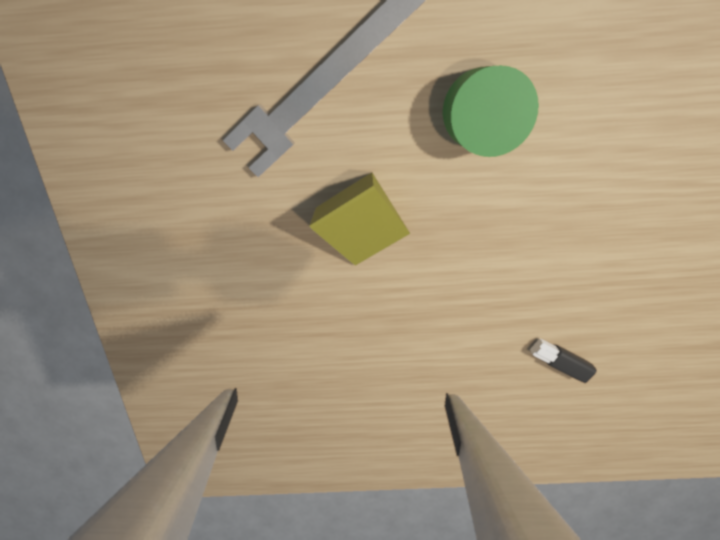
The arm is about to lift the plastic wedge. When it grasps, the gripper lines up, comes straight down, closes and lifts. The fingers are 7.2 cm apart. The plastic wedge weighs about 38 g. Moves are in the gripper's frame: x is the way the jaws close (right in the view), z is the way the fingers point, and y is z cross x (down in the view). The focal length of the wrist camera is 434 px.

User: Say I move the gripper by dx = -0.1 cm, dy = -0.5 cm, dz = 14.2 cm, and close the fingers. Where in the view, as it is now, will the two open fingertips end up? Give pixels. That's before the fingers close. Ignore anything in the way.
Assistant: (293, 239) and (405, 242)

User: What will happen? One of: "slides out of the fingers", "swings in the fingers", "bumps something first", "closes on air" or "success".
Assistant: slides out of the fingers

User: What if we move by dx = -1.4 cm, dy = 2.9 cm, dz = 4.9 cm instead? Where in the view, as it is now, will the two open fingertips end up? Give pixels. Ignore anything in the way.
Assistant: (241, 373) and (392, 376)

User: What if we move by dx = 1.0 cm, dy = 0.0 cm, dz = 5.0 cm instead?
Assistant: (288, 320) and (447, 324)

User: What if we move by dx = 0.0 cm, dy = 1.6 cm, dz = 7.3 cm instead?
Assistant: (277, 324) and (417, 327)
